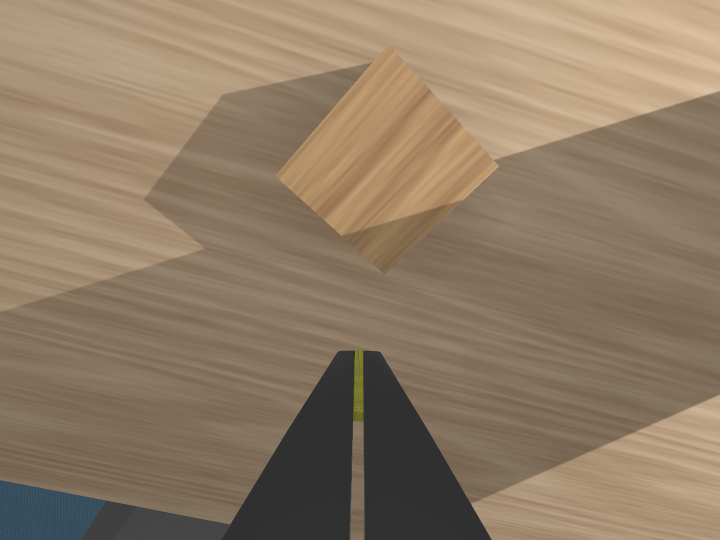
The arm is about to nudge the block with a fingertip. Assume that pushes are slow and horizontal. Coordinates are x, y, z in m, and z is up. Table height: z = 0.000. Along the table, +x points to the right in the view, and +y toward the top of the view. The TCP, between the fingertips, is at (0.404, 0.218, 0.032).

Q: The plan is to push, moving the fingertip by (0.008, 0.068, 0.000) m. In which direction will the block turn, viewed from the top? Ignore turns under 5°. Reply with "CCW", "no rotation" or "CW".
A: CCW

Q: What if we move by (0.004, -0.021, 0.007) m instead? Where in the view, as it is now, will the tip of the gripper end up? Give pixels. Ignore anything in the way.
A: (368, 408)

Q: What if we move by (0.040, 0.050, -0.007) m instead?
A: (467, 227)

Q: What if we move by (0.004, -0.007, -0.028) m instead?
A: (367, 332)

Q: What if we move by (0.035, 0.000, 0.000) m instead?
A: (446, 354)

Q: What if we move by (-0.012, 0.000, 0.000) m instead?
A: (329, 354)

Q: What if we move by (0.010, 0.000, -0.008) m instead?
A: (384, 343)

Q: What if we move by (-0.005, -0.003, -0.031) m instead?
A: (349, 323)
